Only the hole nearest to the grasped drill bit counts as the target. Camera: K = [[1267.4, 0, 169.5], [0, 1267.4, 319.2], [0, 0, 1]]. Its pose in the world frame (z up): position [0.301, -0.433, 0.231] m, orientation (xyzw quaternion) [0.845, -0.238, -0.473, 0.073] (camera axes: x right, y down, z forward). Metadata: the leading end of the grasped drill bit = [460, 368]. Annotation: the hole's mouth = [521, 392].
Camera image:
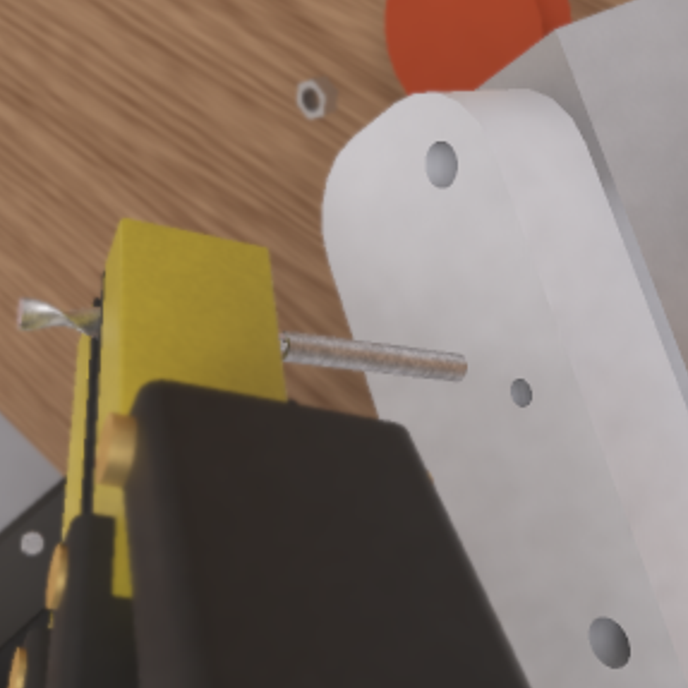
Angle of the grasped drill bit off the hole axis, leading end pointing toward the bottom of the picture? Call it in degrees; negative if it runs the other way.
15
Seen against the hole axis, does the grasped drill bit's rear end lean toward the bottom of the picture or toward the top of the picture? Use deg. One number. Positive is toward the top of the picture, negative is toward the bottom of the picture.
15
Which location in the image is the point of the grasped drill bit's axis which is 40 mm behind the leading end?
[108, 324]
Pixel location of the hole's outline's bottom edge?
[524, 407]
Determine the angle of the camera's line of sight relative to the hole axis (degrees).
45 deg
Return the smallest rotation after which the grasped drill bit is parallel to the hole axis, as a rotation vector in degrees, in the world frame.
[15, 1, 0]
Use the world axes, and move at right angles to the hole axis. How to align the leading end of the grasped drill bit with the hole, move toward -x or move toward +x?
-x
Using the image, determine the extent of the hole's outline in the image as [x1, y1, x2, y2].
[510, 378, 532, 407]
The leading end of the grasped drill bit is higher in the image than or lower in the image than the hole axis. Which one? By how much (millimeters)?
higher, 3.9 mm
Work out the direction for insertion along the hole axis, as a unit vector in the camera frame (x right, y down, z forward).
[0.86, -0.12, 0.50]
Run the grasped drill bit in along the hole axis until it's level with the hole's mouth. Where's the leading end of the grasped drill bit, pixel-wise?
[547, 351]
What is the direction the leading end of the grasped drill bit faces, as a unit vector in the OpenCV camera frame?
[0.91, 0.12, 0.41]
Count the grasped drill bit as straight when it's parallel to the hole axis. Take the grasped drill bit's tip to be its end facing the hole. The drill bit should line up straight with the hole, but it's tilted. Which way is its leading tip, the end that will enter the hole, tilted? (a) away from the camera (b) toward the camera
b
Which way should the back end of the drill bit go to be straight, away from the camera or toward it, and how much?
Toward the camera, 3 degrees.
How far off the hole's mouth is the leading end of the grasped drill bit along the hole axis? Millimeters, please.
13.0 mm
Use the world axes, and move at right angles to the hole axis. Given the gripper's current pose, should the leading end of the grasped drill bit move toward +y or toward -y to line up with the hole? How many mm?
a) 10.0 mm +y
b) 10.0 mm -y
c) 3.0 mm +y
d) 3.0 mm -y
d
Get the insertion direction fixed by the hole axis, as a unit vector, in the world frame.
[0.00, -0.24, -0.97]
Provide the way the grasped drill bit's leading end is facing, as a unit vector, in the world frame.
[0.02, -0.49, -0.87]
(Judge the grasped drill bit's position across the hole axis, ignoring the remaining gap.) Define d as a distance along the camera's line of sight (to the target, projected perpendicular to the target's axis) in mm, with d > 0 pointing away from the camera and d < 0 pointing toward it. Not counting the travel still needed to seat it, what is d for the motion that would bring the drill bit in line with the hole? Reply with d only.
5.3
